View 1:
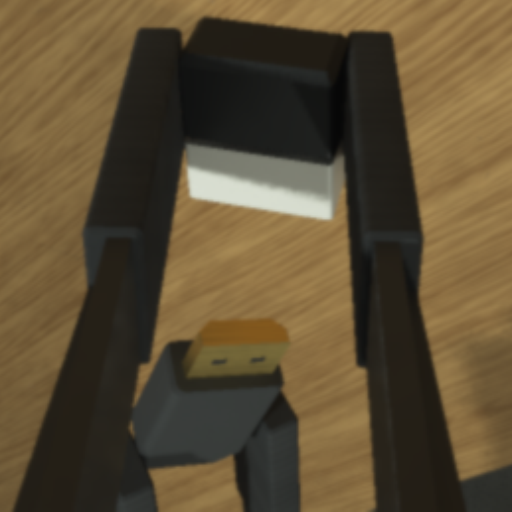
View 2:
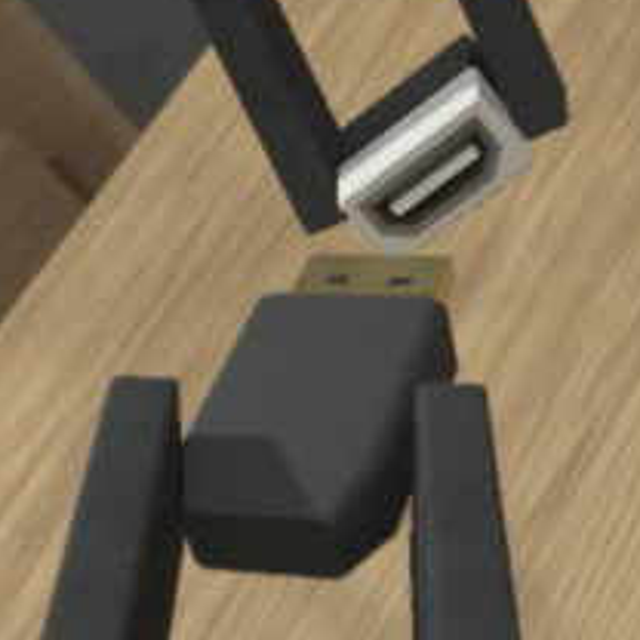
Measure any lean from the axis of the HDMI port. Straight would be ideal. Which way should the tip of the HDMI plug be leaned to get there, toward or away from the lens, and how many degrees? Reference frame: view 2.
Away from the lens, 13°
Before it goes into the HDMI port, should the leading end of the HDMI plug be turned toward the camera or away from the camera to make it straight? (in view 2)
away
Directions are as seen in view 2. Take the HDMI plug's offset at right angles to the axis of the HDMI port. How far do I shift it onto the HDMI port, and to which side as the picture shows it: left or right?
5.6 mm to the right
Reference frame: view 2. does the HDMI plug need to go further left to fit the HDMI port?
no
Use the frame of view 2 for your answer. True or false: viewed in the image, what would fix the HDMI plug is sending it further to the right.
True
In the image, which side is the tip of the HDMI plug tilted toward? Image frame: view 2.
Right
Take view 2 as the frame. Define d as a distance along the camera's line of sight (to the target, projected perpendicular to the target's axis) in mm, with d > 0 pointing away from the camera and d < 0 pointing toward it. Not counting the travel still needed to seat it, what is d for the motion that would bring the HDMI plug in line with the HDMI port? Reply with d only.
2.0
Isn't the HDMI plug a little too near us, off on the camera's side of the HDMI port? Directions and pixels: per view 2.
Yes
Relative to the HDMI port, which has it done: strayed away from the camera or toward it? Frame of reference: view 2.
toward
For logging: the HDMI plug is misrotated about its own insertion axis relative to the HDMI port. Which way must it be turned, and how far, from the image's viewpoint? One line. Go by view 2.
counterclockwise 30 degrees
